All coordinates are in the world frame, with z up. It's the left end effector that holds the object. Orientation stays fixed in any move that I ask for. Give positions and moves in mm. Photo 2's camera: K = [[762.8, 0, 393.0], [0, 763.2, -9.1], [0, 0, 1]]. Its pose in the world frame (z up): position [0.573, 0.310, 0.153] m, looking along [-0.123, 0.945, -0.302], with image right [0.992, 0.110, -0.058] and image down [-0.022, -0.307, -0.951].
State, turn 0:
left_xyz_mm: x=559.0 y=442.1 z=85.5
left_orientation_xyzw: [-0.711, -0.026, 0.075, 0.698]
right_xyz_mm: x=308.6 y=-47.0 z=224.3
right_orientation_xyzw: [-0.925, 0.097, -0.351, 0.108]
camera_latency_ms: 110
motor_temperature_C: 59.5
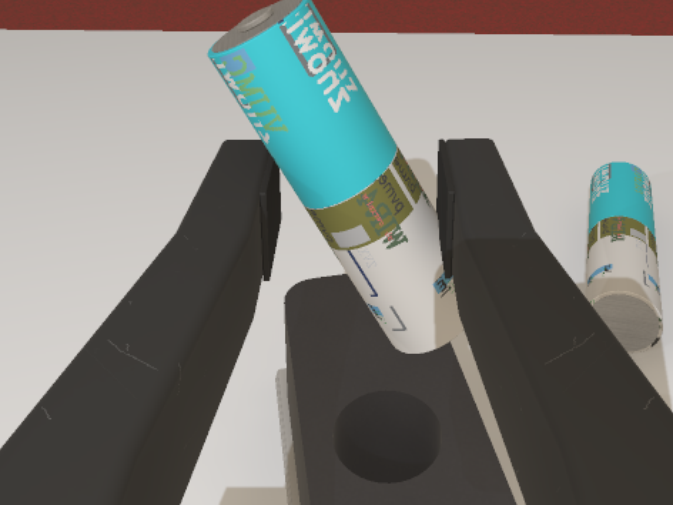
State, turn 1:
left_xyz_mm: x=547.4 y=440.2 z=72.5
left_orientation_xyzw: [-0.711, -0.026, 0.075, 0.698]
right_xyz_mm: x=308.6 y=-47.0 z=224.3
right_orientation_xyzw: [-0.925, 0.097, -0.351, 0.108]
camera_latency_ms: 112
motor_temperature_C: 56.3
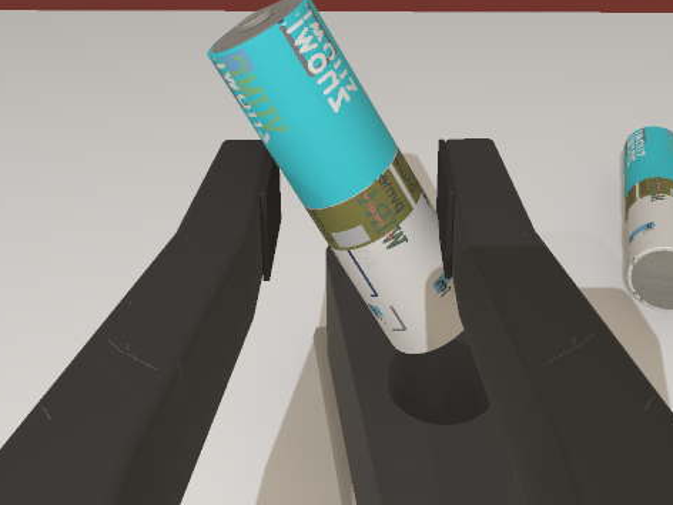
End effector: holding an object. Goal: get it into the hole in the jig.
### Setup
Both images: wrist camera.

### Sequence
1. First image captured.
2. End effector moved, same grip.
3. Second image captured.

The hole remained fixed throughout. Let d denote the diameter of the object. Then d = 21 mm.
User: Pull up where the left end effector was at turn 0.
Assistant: x=559.0 y=442.1 z=85.5

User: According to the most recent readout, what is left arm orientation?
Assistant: [-0.711, -0.026, 0.075, 0.698]

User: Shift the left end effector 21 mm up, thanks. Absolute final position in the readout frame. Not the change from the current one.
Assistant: x=547.4 y=440.2 z=93.5

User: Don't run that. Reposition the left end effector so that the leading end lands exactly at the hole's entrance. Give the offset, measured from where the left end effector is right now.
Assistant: x=0.9 y=-4.3 z=-12.4
